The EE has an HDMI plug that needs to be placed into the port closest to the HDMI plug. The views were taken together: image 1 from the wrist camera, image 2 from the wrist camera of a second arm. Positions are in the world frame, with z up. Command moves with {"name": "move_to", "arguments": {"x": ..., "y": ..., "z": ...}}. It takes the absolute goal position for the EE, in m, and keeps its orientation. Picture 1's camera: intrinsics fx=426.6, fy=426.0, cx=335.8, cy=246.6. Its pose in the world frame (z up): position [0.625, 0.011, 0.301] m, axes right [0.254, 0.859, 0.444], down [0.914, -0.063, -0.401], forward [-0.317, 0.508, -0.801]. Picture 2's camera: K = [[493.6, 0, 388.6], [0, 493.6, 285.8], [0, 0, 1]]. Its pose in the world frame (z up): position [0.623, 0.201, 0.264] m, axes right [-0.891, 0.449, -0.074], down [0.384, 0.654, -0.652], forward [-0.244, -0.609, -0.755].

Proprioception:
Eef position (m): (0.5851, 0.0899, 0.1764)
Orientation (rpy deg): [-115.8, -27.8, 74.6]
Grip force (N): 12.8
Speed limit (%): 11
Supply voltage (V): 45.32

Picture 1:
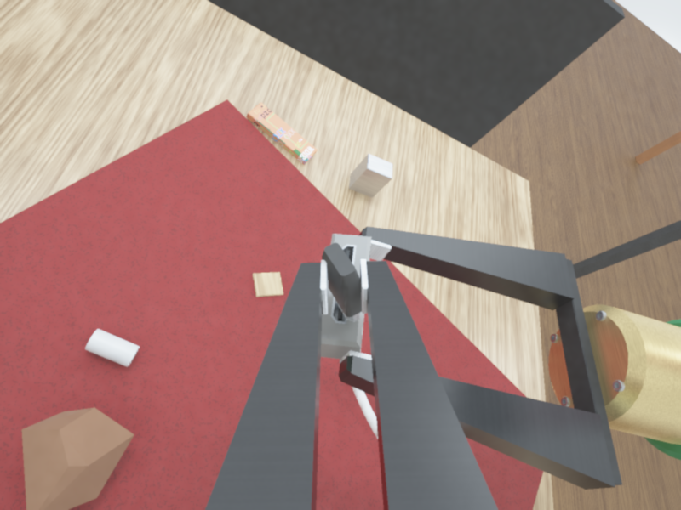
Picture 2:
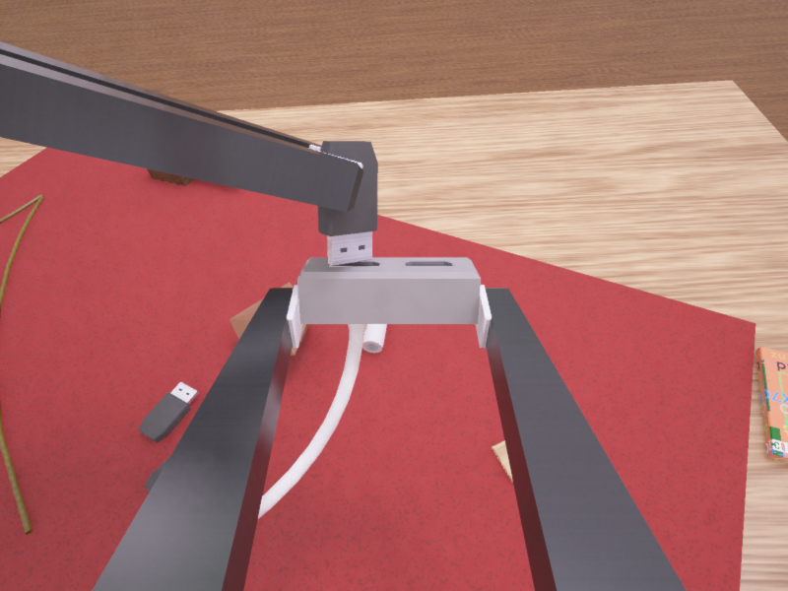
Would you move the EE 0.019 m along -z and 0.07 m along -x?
{"name": "move_to", "arguments": {"x": 0.5151, "y": 0.0899, "z": 0.1574}}
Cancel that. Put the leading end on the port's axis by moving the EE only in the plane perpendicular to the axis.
{"name": "move_to", "arguments": {"x": 0.5824, "y": 0.0888, "z": 0.1750}}
